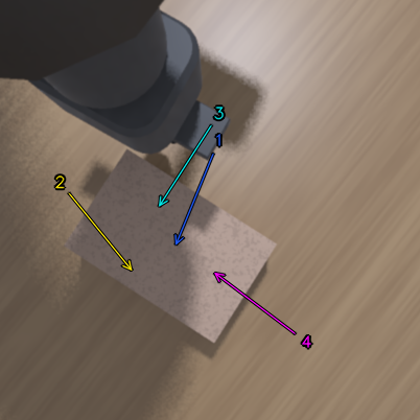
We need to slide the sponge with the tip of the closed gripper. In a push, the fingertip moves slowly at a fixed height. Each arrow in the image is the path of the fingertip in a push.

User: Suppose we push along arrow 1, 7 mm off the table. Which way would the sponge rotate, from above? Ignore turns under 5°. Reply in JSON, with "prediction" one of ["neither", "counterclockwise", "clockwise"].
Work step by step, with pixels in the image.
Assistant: The push goes from [213, 153] to [176, 244].
In the image, it goes mostly down.
The center of mass is at [173, 244].
The push's line passes through the center of mass.
Pushing down, through the center of mass, slides it with almost no turn.
Answer: {"prediction": "neither"}
